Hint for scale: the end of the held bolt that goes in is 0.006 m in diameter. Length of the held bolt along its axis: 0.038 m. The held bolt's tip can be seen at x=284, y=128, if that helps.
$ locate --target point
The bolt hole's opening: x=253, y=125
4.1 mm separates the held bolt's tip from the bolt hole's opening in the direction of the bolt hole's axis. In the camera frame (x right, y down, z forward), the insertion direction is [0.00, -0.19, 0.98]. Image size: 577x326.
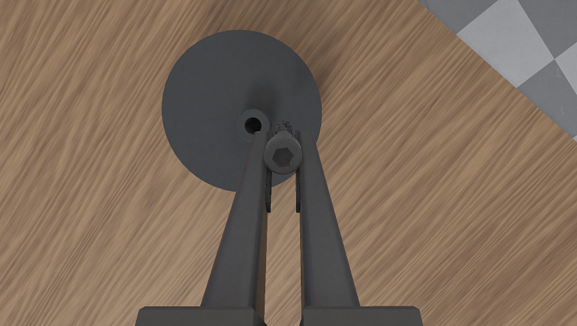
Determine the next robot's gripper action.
Swing the held bolt's rear end 7° up in the image, pivoting on its tip. Shift the held bolt 12 mm left and 1 mm up in the image. Then guide it straight in.
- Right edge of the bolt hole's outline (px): x=261, y=125
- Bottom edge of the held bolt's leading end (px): x=284, y=136
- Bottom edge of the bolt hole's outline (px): x=253, y=134
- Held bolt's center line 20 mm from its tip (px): x=283, y=140
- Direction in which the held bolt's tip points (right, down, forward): [-0.01, -0.30, 0.95]
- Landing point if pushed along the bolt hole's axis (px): x=284, y=127
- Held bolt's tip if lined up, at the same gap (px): x=251, y=126
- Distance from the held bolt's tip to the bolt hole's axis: 12 mm
